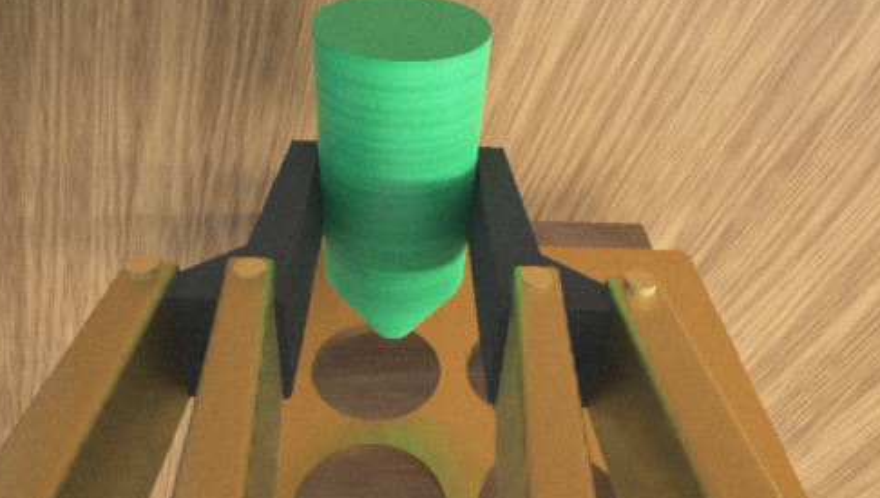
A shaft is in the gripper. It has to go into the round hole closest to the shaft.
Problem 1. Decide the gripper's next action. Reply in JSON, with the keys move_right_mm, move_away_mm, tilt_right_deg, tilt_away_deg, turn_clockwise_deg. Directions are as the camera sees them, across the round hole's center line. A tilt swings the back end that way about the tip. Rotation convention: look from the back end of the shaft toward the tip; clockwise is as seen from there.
{"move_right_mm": -3.9, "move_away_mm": 6.1, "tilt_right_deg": 0, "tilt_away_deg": 0, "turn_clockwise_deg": 0}

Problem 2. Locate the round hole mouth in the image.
(376, 368)

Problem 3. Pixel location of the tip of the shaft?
(392, 325)

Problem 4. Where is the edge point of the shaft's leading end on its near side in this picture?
(392, 338)

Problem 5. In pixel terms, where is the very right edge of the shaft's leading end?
(411, 325)

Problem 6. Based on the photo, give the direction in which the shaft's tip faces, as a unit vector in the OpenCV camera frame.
[-0.04, 0.75, 0.65]

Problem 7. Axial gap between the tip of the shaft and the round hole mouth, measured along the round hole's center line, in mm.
22 mm

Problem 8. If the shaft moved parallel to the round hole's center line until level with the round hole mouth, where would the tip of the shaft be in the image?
(390, 386)
